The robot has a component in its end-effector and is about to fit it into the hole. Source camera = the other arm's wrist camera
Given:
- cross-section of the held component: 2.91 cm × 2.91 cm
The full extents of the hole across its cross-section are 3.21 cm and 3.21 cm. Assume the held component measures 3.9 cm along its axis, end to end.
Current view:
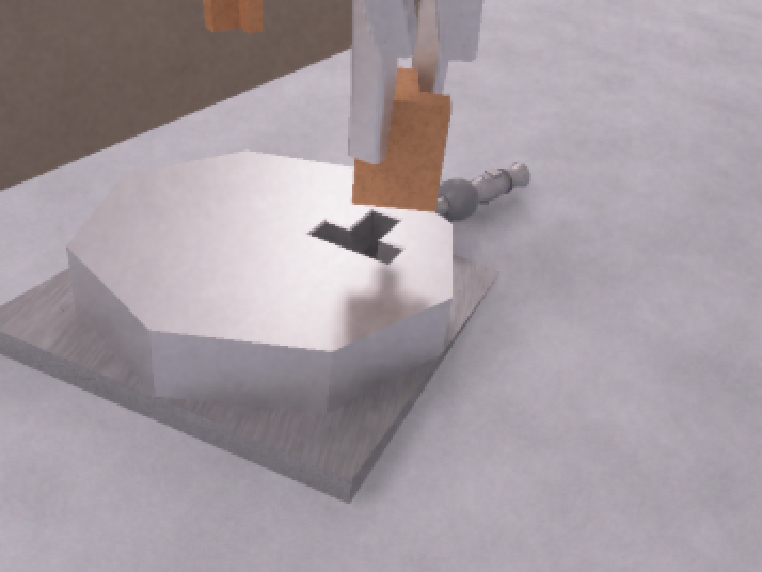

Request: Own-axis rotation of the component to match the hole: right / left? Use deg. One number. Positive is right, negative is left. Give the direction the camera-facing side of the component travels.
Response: -27
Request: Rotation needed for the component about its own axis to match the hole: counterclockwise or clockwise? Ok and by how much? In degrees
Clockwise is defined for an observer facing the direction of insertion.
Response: 27° clockwise
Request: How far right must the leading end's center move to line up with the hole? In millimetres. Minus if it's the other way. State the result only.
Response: -7.1
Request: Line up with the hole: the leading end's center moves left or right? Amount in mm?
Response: 7.1 mm left
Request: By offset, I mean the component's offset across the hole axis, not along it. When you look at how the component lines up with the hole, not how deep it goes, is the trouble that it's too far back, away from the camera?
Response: No
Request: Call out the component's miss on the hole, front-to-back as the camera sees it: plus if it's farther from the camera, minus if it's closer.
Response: -3.1 mm
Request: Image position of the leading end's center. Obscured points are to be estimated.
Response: x=393, y=187
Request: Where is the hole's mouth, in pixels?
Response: x=368, y=230
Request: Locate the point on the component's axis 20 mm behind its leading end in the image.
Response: x=399, y=137
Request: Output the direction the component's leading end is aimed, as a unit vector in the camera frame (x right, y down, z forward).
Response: [-0.20, 0.79, 0.58]
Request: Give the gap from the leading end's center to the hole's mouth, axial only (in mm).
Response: 21.1
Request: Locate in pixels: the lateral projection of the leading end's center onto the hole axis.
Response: x=374, y=180
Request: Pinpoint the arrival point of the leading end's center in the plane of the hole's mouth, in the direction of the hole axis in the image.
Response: x=386, y=237
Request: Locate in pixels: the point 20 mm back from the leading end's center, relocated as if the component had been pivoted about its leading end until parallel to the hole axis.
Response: x=400, y=136
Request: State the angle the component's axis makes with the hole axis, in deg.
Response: 2
